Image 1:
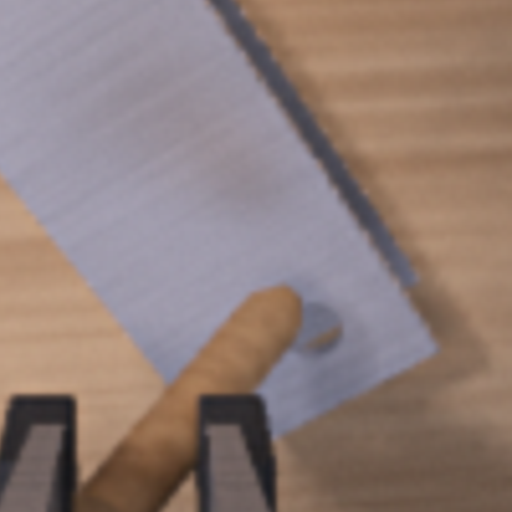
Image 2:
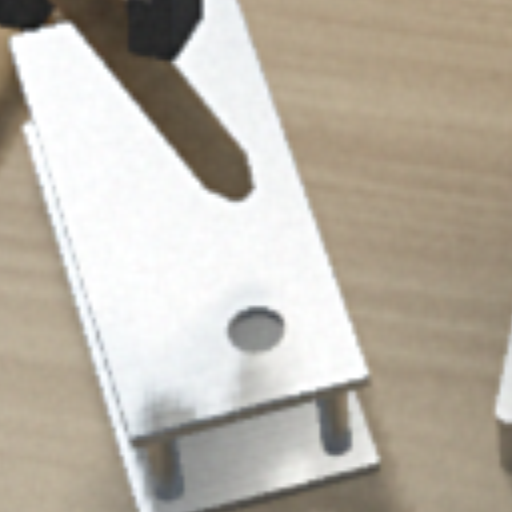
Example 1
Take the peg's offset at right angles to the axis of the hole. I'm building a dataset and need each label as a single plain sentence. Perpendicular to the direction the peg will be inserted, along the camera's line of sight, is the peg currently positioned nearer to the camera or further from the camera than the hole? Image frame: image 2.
It is positioned further from the camera.

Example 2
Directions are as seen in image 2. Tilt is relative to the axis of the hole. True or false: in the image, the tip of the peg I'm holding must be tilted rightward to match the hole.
False

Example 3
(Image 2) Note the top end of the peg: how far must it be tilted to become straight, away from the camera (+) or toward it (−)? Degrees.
-10.3°

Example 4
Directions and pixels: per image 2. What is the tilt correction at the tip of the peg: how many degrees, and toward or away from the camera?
10.3° away from the camera

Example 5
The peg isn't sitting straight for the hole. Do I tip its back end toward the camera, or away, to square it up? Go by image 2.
Toward
